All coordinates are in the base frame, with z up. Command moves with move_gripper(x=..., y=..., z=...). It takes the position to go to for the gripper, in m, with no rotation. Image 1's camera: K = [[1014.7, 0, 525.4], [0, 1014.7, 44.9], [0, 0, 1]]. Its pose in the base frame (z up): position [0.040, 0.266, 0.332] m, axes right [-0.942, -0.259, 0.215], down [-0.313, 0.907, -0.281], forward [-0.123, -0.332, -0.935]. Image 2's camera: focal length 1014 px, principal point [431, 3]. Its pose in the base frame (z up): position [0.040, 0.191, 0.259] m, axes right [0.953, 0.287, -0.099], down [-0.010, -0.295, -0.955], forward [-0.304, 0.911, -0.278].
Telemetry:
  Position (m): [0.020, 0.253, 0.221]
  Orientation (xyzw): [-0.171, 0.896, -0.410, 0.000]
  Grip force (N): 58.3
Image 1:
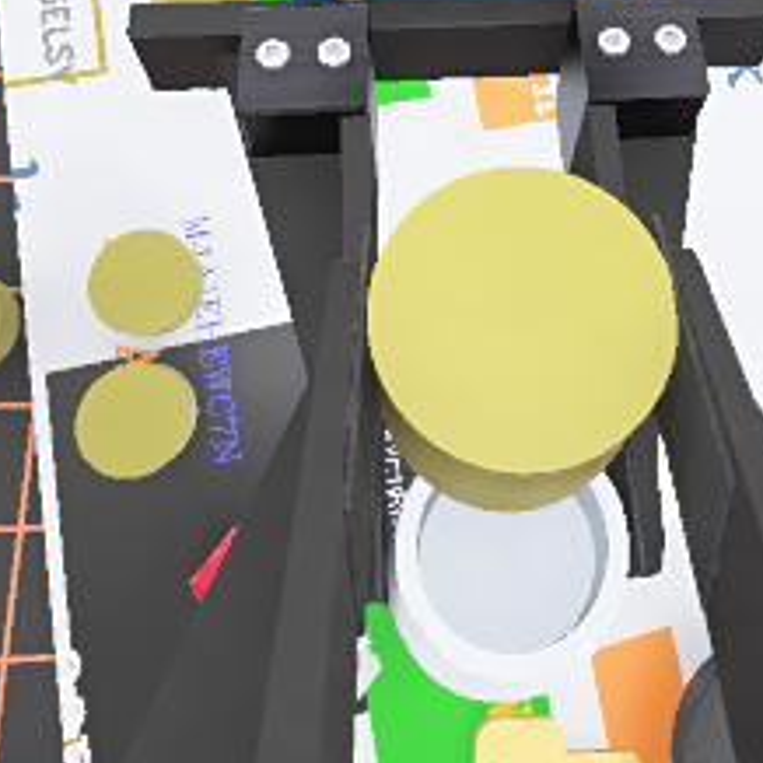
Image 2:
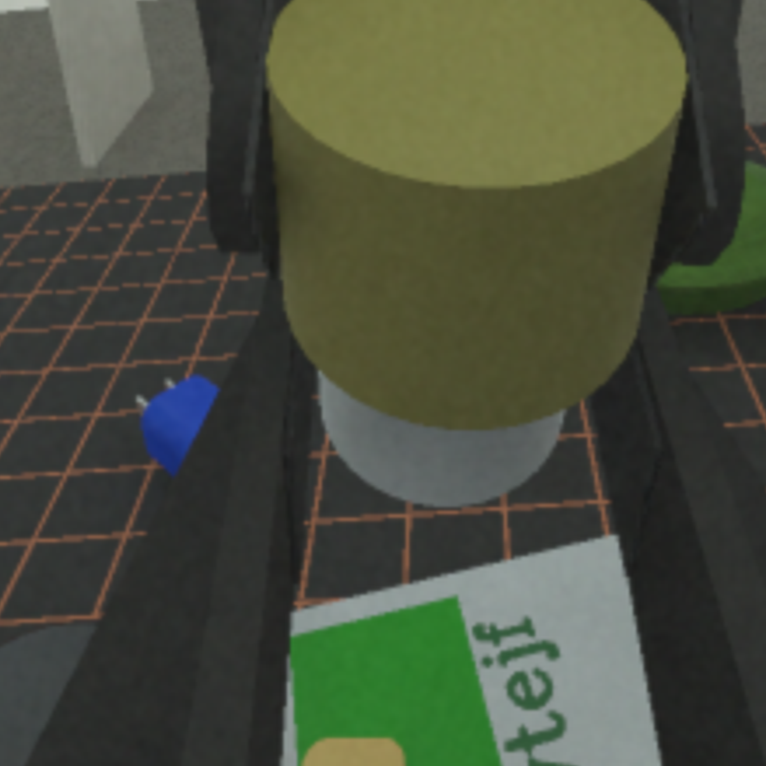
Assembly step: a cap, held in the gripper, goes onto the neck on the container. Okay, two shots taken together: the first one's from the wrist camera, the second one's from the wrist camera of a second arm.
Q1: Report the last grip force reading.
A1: 58.3 N
